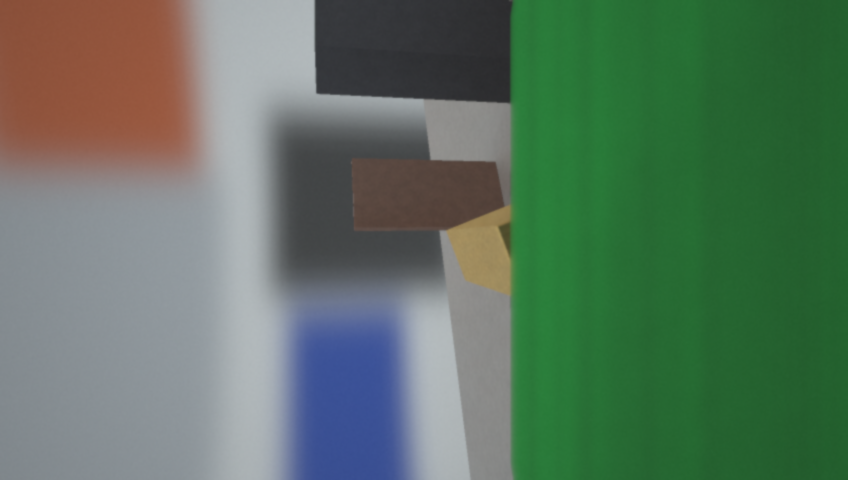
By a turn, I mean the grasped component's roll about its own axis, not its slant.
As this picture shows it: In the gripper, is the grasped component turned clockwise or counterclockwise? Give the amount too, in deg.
22° counterclockwise

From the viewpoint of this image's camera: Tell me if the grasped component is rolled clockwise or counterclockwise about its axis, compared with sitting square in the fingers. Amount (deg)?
22° counterclockwise
